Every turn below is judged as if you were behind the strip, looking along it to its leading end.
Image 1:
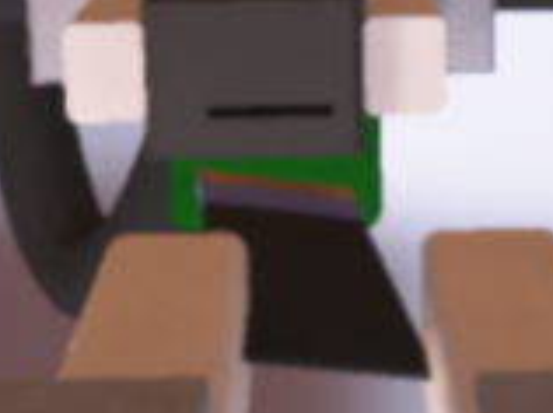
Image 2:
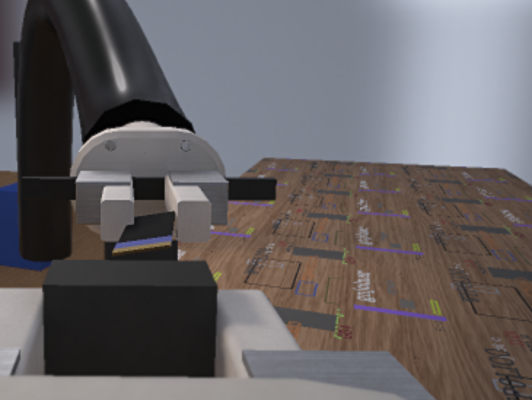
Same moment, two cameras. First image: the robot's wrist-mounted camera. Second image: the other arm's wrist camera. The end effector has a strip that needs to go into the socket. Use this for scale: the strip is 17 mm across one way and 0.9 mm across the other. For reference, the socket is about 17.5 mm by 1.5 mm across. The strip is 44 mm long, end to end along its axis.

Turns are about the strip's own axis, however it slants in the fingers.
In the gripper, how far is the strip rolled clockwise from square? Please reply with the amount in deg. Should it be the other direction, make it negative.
11

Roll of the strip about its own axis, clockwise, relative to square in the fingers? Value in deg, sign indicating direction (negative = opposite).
11
